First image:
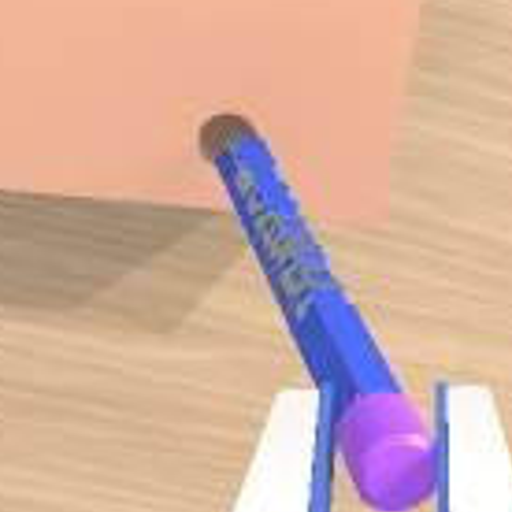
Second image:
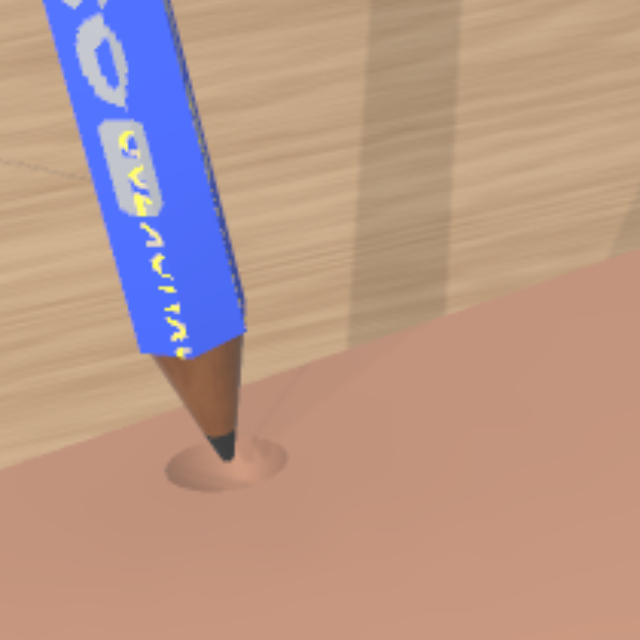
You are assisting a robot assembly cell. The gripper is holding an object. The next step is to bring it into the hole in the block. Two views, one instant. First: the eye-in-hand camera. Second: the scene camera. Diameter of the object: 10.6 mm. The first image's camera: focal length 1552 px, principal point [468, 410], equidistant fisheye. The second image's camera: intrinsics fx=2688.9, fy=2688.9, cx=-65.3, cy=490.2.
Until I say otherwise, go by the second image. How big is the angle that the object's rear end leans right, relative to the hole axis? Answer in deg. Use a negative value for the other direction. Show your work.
Leading end at [227, 458]
30 mm back along its center line: [149, 161]
If it were straight, that would be at [182, 137]
The difference has a component of 36.0 px left
At about 12.1 px/mm, that's 36.0 / 12.1 = 3.0 mm
Its rear end leans asin(3.0 / 30) = 6° that way, so its leading end points right
Answer: -6

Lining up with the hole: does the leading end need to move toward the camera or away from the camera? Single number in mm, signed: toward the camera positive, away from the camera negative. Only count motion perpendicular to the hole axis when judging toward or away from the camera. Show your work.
The second image: leading end at [227, 458], hole at [226, 463]
The first image: leading end at [231, 136], hole at [227, 141]
Let g be the gap along the axis, d the offset away from the second image's camera, and s the offset to the right in the second image
s ≈ 0.2 mm
In the second image it looks 0.4 mm out along the axis: 0.9 g + 0.43 d = 0.4
In the first image it looks -0.8 mm out along the axis: 0.38 g + 0.77 d - 0.51 s = -0.8
Solving: g = 1.1 mm, d = -1.5 mm
Answer: -1.5

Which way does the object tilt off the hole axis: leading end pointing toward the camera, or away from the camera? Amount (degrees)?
away, 7 degrees
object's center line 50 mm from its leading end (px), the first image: [283, 242]
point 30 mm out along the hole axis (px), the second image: [181, 145]
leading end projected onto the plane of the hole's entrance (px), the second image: [229, 470]
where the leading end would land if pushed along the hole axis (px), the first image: [231, 134]

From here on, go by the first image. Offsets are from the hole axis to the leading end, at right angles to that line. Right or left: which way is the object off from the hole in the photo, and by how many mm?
Right, 0.7 mm

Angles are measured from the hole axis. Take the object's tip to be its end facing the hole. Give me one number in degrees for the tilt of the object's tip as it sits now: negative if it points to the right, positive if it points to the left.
+9°

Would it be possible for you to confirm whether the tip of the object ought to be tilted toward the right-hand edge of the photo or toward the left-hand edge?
It ought to be tilted toward the right-hand edge.
